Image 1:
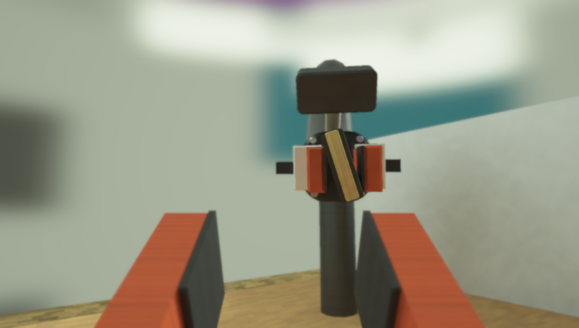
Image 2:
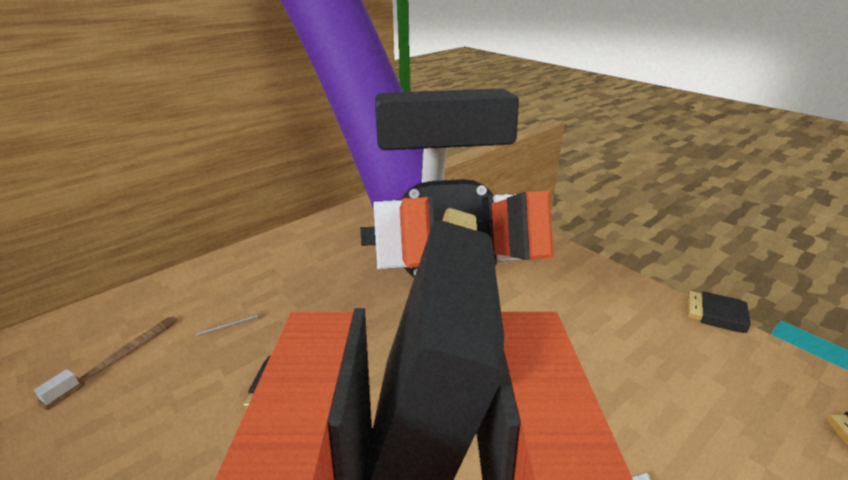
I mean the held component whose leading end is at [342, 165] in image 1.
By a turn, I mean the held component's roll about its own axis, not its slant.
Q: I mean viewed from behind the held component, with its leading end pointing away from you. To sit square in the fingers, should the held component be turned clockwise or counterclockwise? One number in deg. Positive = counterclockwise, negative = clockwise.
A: 16
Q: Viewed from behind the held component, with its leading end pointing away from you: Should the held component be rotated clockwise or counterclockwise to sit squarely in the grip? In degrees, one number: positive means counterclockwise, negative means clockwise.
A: 16
